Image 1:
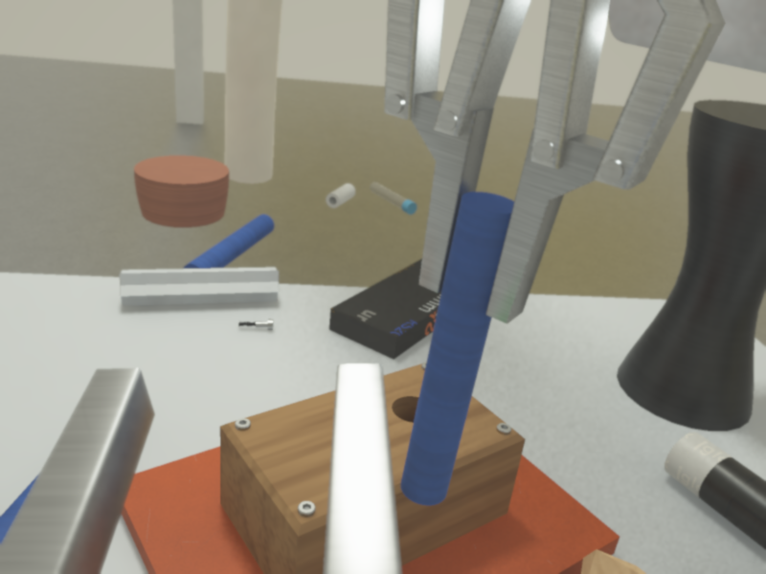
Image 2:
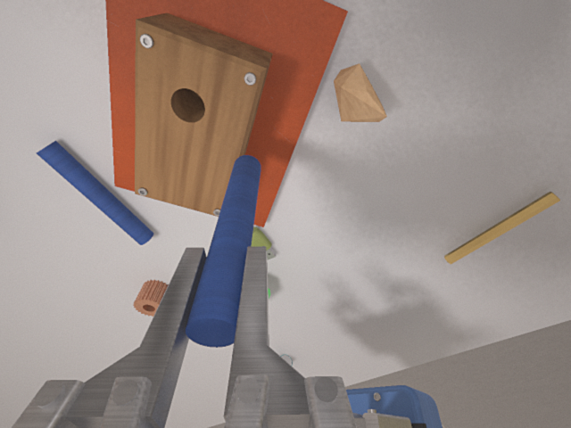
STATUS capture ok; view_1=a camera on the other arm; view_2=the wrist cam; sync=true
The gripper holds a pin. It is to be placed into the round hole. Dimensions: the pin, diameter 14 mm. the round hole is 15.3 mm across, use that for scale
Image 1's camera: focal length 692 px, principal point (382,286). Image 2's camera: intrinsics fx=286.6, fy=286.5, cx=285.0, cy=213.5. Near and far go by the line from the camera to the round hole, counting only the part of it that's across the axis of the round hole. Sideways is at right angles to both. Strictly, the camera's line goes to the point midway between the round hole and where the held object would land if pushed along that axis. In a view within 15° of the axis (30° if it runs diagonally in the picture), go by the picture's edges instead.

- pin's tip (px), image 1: (423,488)
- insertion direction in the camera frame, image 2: [0.04, -0.62, 0.78]
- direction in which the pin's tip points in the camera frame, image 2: [-0.01, -0.61, 0.79]
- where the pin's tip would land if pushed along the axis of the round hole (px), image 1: (423,489)
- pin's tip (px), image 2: (247,167)
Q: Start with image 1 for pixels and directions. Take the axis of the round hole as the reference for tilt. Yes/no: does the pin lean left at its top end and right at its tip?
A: no
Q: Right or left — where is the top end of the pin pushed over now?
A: It is pushed over to the right.
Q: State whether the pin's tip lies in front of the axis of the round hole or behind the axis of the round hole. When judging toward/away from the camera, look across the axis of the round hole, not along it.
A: in front
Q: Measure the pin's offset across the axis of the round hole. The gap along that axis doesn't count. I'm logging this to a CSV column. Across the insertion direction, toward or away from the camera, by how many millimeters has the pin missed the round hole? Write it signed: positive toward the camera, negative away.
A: 38.5
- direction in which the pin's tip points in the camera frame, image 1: [-0.15, 0.88, 0.45]
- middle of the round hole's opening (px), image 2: (188,106)
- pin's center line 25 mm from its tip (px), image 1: (439,421)
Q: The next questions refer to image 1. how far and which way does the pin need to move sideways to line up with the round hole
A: 7.1 mm left
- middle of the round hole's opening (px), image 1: (413,409)
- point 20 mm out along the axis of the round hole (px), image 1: (420,360)
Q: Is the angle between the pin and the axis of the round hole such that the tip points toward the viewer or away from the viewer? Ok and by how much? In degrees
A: 0°
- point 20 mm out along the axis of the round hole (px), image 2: (172,122)
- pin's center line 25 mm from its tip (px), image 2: (241,194)
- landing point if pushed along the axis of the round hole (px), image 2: (247,167)
